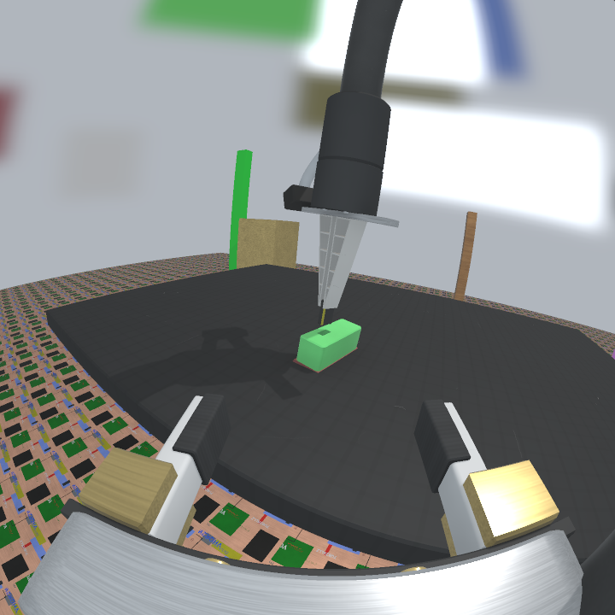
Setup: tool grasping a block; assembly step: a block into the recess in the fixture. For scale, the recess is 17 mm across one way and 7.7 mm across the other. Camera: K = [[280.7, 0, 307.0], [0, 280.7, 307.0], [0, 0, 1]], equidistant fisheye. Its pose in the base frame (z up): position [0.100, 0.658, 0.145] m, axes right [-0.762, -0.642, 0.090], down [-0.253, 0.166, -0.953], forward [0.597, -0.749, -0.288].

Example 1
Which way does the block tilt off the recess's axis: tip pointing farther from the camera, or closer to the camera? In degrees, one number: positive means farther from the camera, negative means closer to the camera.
-1
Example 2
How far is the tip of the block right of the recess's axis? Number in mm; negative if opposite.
-1.6
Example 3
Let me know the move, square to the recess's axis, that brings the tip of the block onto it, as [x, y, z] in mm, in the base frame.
[-3.2, 2.1, -0.3]
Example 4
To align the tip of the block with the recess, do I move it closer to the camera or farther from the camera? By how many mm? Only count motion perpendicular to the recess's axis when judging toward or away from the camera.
Unclear from this view: somewhere between 8.0 mm closer and 4.0 mm farther. A closer look or another angle would help.
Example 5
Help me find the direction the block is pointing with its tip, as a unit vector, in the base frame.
[0.06, 0.00, -1.00]
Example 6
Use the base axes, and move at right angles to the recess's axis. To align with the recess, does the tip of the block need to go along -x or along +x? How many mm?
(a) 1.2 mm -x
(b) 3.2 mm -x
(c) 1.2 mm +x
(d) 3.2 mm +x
b
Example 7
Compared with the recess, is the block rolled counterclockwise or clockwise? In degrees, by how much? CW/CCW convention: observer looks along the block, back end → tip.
Can't tell exactly from this view: probably between 23 degrees clockwise and 11 degrees counterclockwise. A closer look or another angle would help.
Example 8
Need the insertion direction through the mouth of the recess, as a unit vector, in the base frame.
[0.10, 0.00, -1.00]
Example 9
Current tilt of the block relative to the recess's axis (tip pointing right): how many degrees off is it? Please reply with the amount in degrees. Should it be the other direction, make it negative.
2
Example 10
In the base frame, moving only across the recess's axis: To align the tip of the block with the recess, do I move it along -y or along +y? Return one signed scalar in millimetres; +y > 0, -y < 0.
2.1
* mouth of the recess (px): (324, 332)
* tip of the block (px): (324, 323)
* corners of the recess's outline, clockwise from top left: (316, 333), (325, 329), (331, 331), (322, 335)
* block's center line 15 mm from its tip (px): (326, 311)
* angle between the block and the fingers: 0 degrees
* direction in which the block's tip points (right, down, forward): [-0.14, 0.94, 0.32]
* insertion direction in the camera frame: [-0.17, 0.93, 0.34]
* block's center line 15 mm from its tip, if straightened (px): (327, 311)
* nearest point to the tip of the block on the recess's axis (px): (325, 325)
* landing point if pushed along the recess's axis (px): (323, 330)
